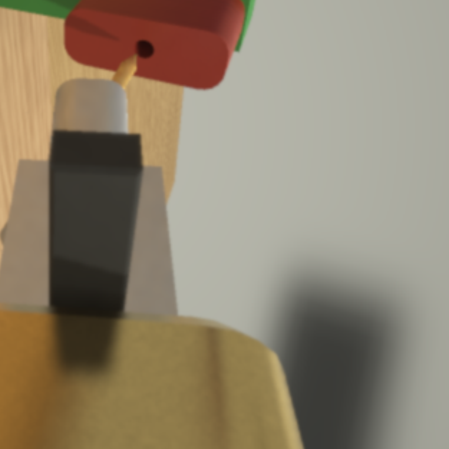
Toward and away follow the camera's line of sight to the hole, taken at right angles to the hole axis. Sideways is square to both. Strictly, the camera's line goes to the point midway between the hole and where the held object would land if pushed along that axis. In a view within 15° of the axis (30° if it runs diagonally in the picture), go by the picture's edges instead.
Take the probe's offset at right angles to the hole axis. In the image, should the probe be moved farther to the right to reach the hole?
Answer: Yes
